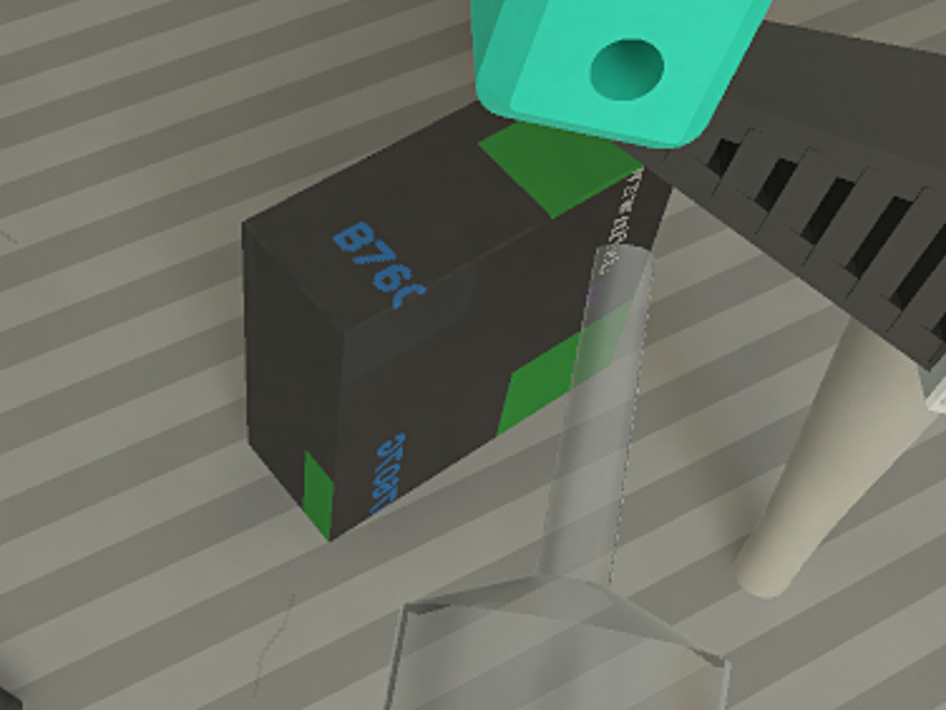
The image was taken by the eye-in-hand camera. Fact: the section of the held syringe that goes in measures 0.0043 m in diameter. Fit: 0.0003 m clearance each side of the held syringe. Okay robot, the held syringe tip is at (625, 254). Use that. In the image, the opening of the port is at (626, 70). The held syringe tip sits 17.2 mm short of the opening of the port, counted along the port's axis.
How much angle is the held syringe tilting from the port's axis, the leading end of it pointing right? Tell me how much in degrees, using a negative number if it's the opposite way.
17
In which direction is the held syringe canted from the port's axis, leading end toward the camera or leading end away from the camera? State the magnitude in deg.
Toward, 25°
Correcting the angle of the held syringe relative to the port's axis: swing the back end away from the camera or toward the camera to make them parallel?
Toward
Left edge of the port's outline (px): (589, 78)
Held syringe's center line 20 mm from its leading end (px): (570, 592)
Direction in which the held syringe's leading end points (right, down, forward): [0.18, -0.97, 0.18]
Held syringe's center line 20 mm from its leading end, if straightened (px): (667, 533)
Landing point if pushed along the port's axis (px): (598, 74)
